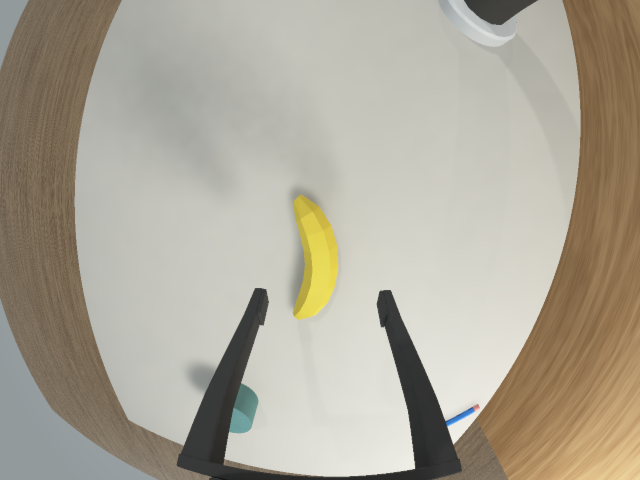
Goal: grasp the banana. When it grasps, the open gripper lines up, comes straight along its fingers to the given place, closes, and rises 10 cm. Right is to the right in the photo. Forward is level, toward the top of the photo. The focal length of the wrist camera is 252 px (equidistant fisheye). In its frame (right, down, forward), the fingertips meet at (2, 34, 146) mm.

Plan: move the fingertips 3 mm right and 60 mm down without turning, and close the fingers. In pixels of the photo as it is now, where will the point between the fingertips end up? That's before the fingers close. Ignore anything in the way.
(326, 264)

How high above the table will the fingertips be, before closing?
10 mm

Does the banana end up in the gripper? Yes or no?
Yes

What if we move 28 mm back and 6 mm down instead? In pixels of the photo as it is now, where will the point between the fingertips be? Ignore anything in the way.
(322, 330)

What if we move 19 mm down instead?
(323, 284)
